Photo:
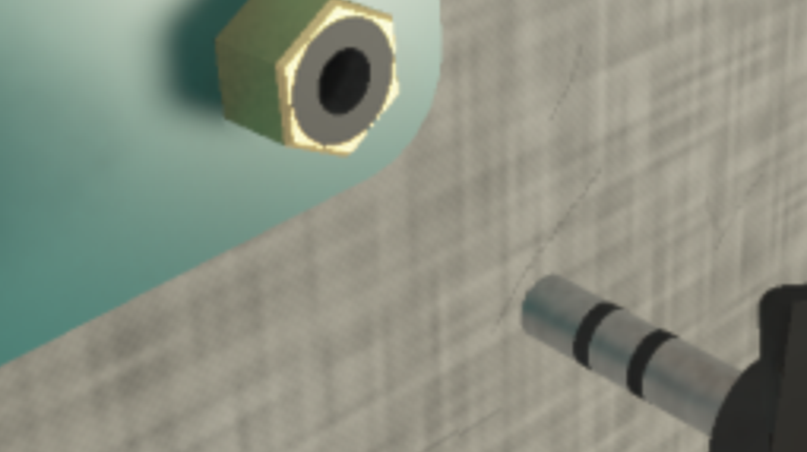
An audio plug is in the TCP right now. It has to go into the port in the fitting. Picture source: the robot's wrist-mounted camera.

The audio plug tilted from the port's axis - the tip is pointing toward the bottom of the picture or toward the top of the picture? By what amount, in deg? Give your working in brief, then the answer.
Tip at [536, 301]
10 mm back along its center line: [686, 382]
If it were straight, that would be at [690, 374]
The difference has a component of 8.5 px toward the bottom of the picture
At about 20.85 px/mm, that's 8.5 / 20.85 = 0.4 mm
Its tail end leans asin(0.4 / 10) = 2° that way, so its tip points toward the top of the picture
Final answer: up, 2 degrees

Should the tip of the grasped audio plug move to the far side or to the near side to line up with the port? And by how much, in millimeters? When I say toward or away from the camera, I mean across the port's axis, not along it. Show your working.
Tip at [536, 301], port at [343, 81]
Gap along the axis ≈ 14.7 mm
Pushed straight in, it lands at [350, 212]
Its miss has a component of 58.9 px to the far side
Scale that way ≈ 11.98 px/mm
Offset = 58.9 / 11.98 = 4.9 mm
Final answer: near side, 4.9 mm
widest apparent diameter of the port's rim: 71 px
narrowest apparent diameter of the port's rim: 49 px
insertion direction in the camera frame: [-0.71, -0.25, 0.66]
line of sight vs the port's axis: 46 degrees
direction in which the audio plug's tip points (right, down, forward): [-0.69, -0.28, 0.67]
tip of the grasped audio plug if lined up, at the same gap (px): [536, 158]
